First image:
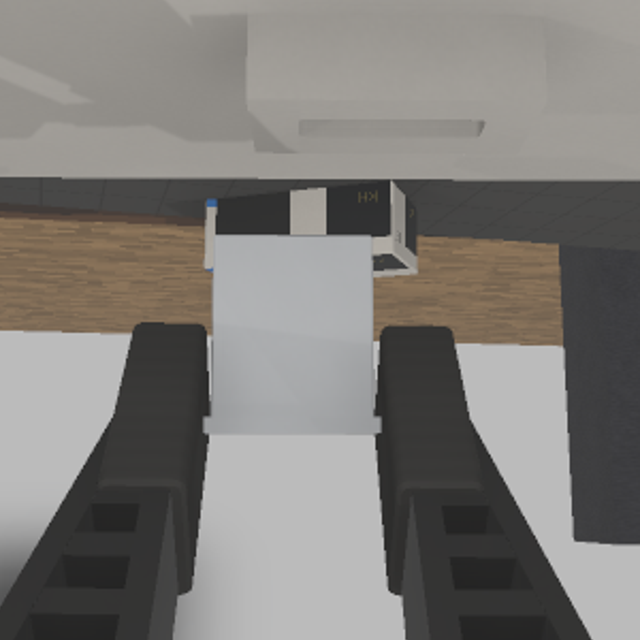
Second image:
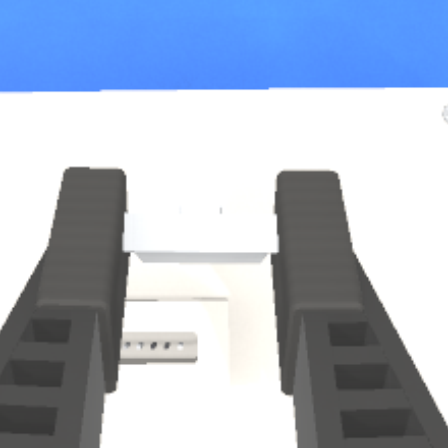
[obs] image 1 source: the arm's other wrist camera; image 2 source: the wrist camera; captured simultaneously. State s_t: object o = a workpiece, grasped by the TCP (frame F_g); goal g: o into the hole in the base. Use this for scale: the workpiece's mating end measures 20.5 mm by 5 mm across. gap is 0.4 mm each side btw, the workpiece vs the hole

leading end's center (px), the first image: [293, 237]
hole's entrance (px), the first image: [391, 128]
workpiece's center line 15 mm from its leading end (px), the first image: [292, 352]
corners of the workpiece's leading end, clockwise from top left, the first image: [213, 233], [372, 234], [369, 241], [216, 241]
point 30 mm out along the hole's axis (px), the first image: [394, 387]
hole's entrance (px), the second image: [138, 348]
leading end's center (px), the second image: [201, 249]
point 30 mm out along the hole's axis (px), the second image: [123, 364]
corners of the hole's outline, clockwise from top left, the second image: [79, 332], [197, 331], [197, 363], [79, 363]
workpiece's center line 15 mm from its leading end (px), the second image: [201, 240]
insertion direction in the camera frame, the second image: [-0.03, 0.18, 0.98]
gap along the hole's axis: 0.008 m
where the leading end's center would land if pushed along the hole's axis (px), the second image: [201, 250]
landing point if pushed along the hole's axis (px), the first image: [293, 176]
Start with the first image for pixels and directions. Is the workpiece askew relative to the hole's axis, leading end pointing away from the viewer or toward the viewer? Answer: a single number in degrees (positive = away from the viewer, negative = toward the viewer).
-4
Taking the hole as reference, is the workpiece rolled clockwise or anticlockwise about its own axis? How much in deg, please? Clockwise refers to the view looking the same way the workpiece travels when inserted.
clockwise, 1 degree
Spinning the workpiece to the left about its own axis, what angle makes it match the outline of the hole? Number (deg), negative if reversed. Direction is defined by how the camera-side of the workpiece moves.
+1
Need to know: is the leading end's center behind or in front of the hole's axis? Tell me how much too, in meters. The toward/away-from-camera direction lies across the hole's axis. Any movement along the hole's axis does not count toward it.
behind, 0.017 m
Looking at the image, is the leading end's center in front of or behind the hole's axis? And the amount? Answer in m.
behind, 0.017 m
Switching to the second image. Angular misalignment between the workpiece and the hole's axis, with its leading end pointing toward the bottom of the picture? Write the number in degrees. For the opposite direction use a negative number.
+4
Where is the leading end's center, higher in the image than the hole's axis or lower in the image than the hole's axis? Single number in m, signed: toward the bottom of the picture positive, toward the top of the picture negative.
-0.018
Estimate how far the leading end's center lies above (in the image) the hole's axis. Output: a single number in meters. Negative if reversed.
+0.018
